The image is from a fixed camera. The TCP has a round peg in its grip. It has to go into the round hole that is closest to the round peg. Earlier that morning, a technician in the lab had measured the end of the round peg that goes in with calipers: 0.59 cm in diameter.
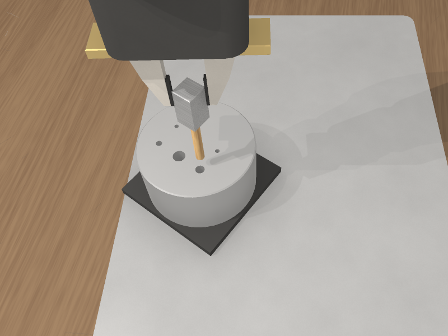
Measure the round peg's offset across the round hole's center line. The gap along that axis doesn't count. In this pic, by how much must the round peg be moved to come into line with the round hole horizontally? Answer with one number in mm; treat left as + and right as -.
+1.8 mm

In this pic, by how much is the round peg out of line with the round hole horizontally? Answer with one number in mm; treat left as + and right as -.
-1.8 mm

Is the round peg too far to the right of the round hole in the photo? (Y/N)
Y

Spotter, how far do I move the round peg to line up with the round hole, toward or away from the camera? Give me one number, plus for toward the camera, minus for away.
+2.7 mm
